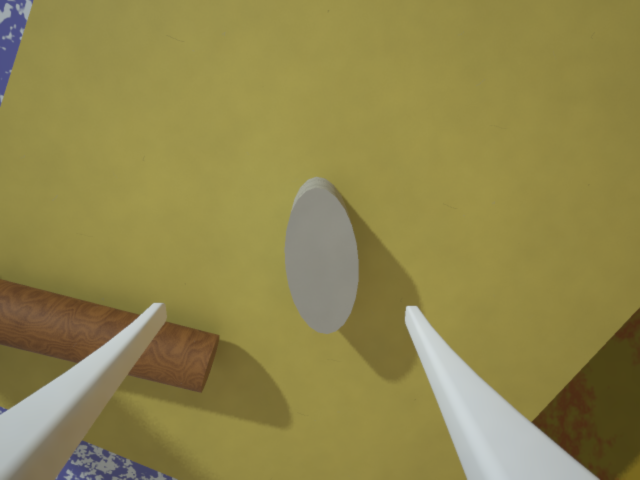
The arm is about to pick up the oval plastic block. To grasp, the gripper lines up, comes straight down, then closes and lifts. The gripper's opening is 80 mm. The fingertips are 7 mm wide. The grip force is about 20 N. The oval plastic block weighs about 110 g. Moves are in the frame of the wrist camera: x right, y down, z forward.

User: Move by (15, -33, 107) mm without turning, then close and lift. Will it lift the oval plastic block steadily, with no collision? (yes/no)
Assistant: yes

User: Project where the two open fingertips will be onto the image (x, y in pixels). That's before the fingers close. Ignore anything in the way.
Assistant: (259, 224) and (391, 226)

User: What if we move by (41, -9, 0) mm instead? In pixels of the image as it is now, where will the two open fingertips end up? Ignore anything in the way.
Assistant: (288, 283) and (526, 286)

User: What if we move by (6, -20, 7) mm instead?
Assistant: (192, 249) and (418, 252)

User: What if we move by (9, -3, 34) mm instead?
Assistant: (219, 289) and (408, 291)

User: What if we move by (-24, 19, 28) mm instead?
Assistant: (133, 345) and (331, 347)

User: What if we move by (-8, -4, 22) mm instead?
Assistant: (168, 291) and (373, 294)

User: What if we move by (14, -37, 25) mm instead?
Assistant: (227, 206) and (428, 208)

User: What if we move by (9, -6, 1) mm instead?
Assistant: (195, 293) and (432, 295)
